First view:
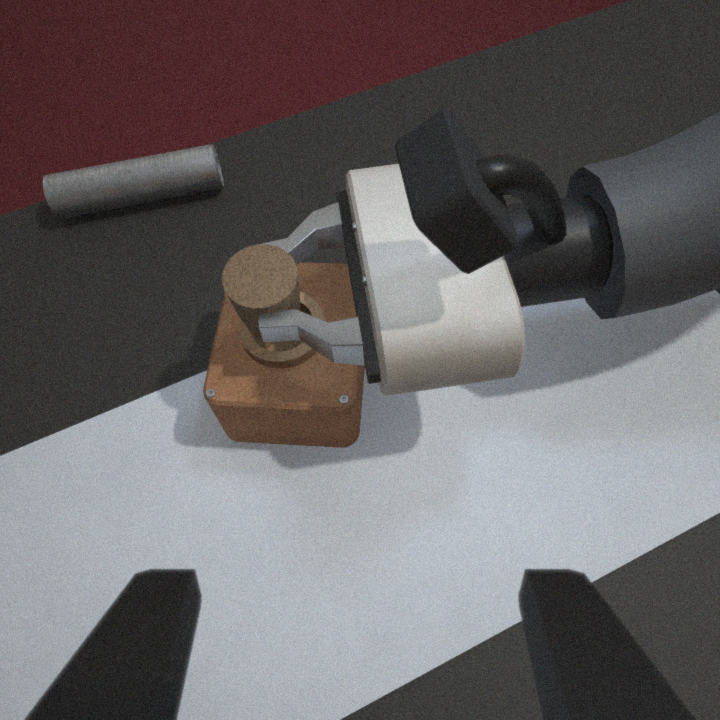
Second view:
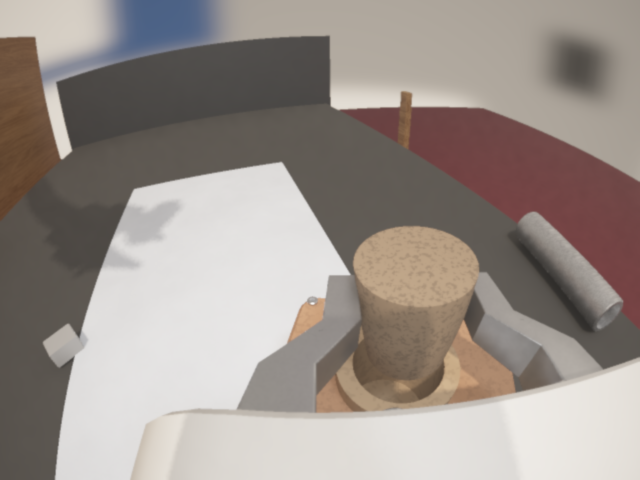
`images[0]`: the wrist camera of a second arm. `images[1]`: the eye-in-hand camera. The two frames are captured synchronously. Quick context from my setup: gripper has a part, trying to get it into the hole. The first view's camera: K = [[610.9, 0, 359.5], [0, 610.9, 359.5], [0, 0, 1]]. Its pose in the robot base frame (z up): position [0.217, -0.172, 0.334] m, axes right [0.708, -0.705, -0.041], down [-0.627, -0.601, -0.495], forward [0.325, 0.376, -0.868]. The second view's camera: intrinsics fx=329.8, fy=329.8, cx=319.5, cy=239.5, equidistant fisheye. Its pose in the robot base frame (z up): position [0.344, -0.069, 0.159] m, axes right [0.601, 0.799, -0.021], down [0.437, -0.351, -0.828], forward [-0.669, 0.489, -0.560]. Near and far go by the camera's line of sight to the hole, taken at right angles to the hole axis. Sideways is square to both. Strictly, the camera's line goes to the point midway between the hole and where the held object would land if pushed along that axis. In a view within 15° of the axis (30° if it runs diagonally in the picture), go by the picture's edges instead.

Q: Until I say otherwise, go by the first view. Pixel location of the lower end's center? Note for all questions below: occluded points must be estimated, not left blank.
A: [272, 316]
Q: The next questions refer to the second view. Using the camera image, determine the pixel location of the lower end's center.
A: [406, 346]
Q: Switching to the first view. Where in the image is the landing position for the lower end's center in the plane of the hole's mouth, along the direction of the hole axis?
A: [274, 321]
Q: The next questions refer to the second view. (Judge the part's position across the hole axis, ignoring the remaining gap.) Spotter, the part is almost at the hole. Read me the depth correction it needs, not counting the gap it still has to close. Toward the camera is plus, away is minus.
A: +4 mm
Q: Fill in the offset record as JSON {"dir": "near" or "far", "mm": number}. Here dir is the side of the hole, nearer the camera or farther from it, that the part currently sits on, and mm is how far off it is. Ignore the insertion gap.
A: {"dir": "far", "mm": 4}
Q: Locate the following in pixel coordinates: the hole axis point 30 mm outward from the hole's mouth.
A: [413, 305]
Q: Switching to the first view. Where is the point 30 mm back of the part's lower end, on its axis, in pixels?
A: [263, 286]
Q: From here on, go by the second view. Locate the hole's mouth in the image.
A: [399, 362]
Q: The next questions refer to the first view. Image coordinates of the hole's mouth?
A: [281, 324]
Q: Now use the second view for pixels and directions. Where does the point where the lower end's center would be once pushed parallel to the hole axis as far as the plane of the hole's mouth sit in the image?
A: [404, 353]
